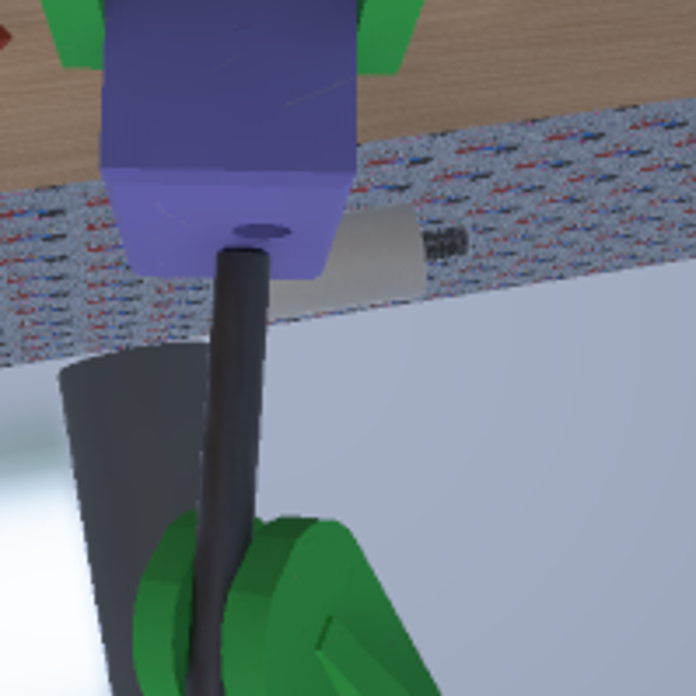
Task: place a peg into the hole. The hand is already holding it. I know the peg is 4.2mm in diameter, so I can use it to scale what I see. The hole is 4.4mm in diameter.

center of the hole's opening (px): [261, 231]
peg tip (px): [244, 249]
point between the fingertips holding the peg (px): [217, 559]
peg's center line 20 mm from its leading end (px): [226, 515]
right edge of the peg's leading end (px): [265, 251]
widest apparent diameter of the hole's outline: 60 px
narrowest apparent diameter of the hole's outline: 15 px
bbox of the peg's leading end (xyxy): [223, 246, 265, 253]
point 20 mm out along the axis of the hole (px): [257, 506]
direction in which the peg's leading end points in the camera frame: [0.07, -0.99, 0.10]
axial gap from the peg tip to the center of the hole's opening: 0.07 cm
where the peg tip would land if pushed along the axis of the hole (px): [244, 241]
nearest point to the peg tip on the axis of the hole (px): [261, 240]
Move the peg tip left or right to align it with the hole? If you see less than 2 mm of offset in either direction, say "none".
none
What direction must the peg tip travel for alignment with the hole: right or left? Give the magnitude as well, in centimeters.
right, 0.13 cm
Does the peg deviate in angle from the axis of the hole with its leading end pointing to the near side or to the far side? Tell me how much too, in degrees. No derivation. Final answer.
near side, 4.8 deg
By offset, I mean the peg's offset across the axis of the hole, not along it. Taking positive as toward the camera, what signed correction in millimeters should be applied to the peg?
+3.0 mm
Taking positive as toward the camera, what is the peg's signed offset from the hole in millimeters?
-3.0 mm
